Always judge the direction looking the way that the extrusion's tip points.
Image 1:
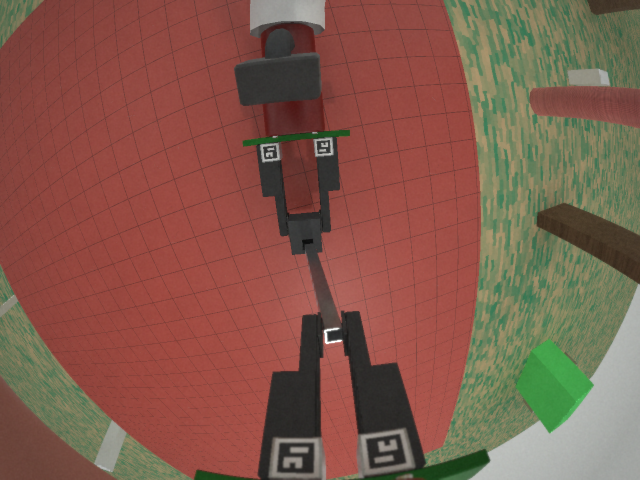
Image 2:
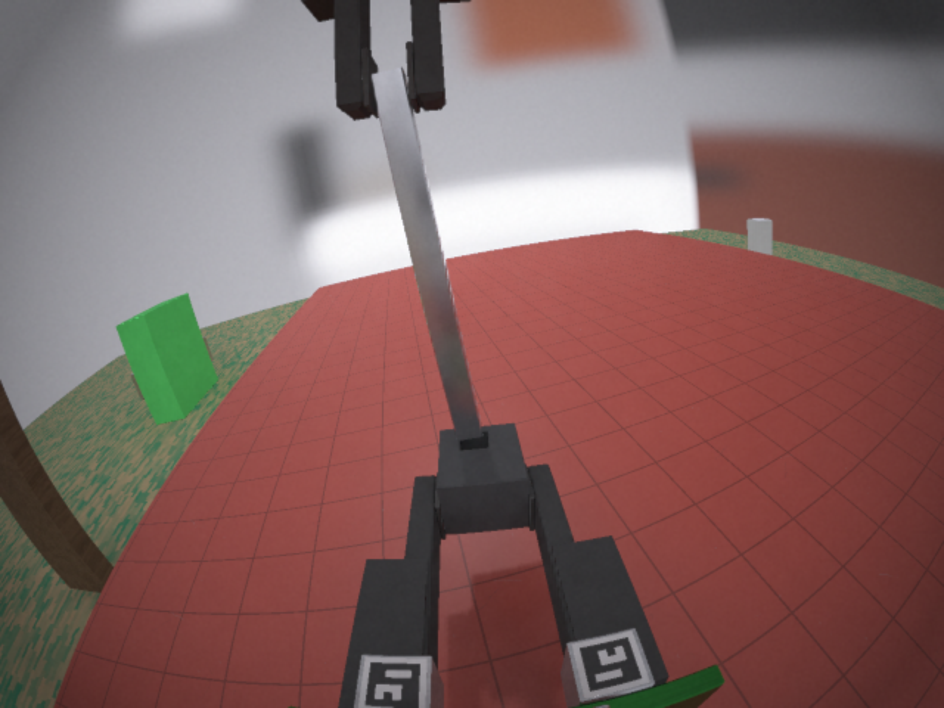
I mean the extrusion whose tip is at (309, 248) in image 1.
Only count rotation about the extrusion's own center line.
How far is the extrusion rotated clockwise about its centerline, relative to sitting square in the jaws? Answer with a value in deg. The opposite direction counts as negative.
-0.1
